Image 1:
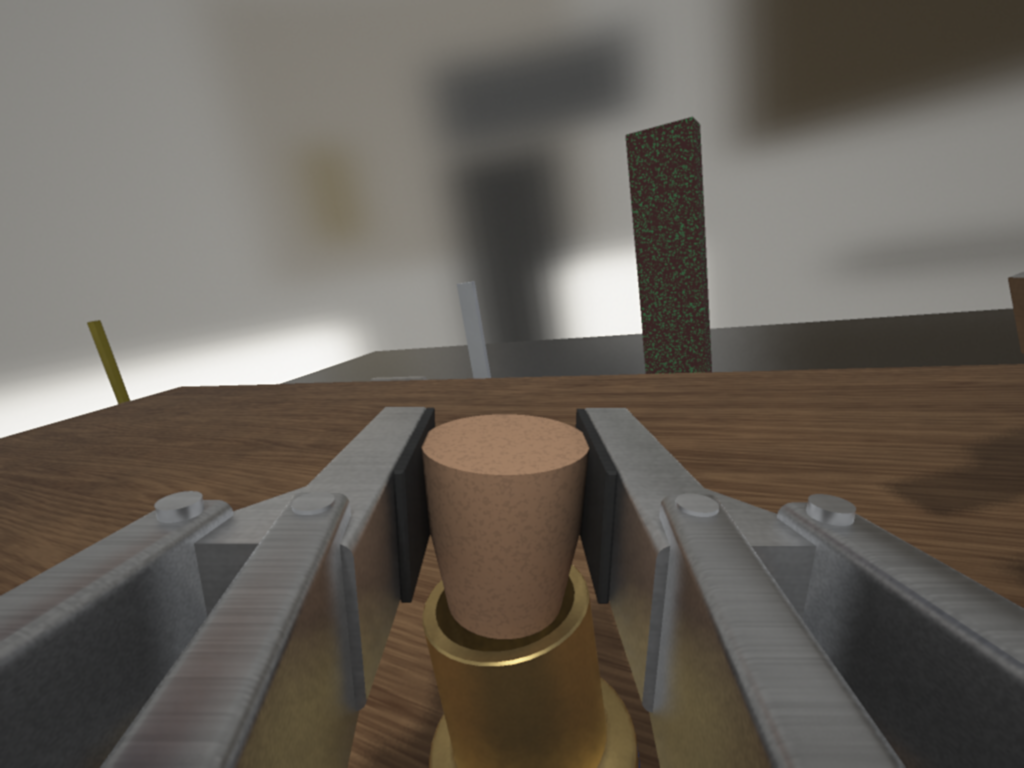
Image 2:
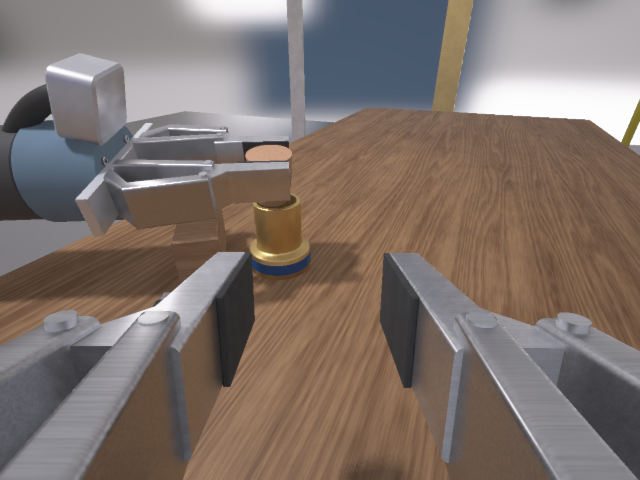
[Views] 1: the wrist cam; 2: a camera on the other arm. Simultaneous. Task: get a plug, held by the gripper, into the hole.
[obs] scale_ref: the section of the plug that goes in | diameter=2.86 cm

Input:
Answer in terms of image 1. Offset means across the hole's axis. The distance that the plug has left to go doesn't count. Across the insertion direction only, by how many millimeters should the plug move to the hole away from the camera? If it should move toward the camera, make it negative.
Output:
+2.6 mm
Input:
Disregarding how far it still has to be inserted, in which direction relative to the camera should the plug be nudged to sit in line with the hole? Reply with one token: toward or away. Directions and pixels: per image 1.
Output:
away
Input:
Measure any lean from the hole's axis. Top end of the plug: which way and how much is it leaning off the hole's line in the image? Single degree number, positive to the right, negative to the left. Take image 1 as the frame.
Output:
9°
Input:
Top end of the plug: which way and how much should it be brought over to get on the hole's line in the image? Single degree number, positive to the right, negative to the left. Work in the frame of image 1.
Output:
-9°
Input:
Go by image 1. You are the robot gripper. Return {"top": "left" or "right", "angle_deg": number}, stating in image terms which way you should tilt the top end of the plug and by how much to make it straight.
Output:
{"top": "left", "angle_deg": 9}
